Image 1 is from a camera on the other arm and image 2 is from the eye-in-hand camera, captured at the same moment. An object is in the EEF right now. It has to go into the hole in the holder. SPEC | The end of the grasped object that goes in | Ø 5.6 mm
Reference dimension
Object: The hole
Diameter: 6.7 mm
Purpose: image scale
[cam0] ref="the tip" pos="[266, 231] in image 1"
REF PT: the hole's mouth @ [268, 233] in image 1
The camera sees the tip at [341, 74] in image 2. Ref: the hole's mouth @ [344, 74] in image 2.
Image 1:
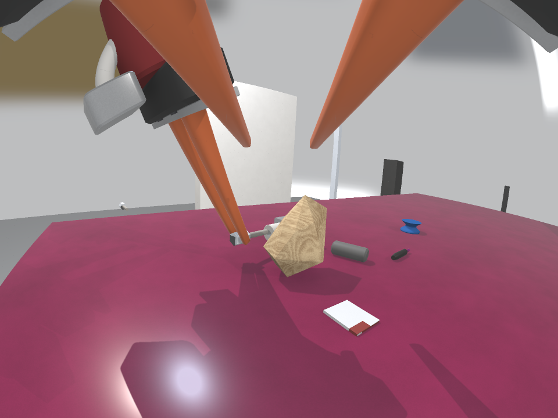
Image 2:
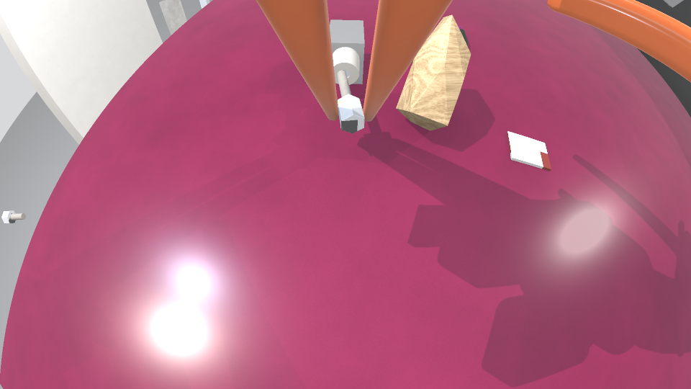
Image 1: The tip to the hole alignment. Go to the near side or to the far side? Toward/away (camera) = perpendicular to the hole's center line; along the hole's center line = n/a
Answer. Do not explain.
Near side
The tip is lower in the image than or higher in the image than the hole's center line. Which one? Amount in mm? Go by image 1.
Higher, 2.3 mm
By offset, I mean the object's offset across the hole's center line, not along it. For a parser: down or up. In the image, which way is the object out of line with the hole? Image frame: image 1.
up
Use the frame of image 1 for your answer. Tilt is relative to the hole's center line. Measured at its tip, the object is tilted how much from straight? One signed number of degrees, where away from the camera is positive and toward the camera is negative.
+9.4°
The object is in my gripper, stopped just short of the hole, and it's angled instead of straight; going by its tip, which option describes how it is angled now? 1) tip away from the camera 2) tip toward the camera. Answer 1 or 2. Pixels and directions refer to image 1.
1
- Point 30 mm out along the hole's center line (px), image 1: [246, 238]
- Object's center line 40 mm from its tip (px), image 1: [238, 238]
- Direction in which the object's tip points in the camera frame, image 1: [0.60, -0.08, 0.79]
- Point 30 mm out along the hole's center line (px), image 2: [343, 105]
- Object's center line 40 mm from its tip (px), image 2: [351, 115]
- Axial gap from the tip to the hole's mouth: 2.4 mm
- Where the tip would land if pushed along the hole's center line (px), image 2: [341, 72]
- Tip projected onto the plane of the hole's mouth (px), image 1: [267, 231]
